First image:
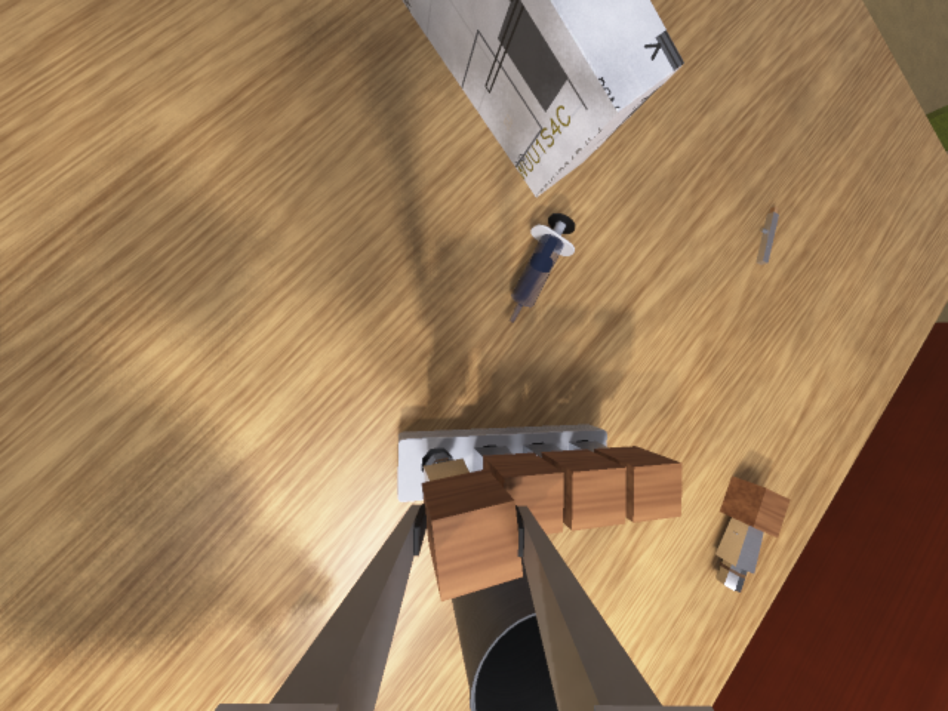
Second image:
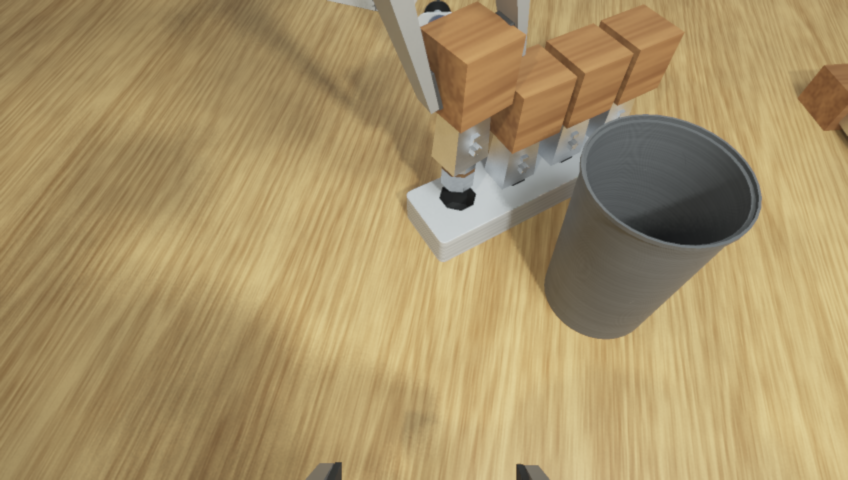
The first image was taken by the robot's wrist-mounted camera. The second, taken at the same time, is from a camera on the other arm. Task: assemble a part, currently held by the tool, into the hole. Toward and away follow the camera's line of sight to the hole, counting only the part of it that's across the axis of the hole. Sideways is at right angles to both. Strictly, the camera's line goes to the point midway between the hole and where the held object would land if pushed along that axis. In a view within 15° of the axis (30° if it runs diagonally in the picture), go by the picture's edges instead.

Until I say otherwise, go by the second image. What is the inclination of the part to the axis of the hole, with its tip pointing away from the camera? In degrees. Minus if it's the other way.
0
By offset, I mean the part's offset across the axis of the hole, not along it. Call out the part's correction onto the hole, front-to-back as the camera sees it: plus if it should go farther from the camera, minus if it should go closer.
-1.4 mm
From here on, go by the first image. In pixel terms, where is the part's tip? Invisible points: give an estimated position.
[439, 466]
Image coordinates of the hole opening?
[437, 463]
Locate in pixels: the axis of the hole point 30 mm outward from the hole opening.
[445, 480]
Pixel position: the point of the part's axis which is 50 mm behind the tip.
[457, 502]
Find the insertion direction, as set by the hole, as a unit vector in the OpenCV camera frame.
[-0.26, 0.00, 0.97]
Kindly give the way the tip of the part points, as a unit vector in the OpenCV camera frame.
[-0.26, -0.01, 0.97]
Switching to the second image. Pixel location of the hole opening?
[457, 196]
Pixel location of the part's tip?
[457, 180]
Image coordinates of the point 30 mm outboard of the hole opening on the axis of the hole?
[461, 158]
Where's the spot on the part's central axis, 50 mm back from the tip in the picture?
[464, 106]
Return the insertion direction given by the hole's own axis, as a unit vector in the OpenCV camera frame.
[-0.03, 0.55, 0.83]
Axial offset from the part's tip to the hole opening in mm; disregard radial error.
11.6 mm
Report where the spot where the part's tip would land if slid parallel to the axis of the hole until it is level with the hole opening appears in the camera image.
[455, 193]
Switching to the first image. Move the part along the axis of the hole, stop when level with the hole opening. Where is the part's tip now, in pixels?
[437, 460]
